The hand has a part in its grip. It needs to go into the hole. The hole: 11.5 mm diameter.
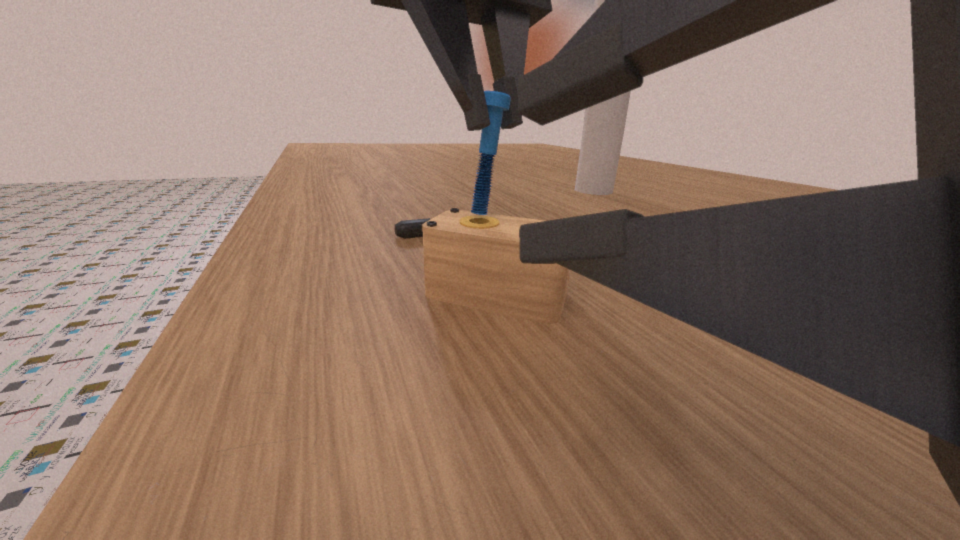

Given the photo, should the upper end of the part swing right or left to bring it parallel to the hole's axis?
Left
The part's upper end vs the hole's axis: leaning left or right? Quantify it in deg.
Right, 6 deg
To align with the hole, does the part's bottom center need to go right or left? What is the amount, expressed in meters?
0.000 m
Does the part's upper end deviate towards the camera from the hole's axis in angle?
No
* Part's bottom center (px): [478, 213]
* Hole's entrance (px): [479, 220]
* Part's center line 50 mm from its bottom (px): [492, 118]
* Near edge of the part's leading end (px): [479, 214]
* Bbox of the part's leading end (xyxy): [470, 211, 487, 215]
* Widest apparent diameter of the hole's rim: 20 px
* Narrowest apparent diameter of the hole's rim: 6 px
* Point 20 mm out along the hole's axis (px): [480, 184]
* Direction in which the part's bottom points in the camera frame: [-0.14, 0.93, 0.33]
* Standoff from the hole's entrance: 0.003 m
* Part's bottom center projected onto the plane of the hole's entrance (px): [478, 217]
